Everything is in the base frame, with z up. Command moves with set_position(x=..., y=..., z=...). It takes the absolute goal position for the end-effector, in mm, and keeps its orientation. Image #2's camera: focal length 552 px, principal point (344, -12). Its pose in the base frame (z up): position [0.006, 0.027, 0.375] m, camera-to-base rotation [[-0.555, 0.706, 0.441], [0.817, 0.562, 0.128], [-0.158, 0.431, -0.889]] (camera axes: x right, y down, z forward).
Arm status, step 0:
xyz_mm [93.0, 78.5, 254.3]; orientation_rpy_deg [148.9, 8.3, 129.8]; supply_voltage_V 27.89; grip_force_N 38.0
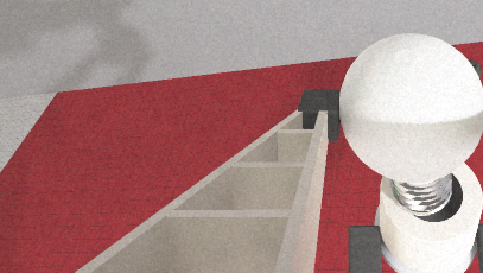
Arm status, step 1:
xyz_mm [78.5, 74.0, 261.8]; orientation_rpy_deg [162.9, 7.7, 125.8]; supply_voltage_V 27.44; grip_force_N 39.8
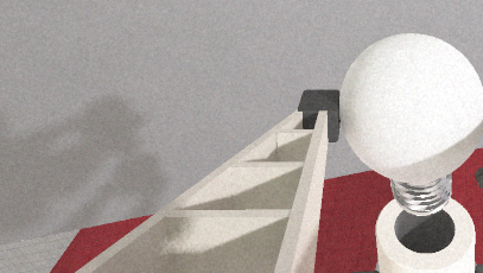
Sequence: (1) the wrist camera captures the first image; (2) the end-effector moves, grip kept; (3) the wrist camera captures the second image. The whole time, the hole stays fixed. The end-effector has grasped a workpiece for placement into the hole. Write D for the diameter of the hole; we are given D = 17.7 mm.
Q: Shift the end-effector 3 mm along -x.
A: set_position(x=75.5, y=74.0, z=261.8)

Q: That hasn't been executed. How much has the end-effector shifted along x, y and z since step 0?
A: [-14.5, -4.5, 7.5]
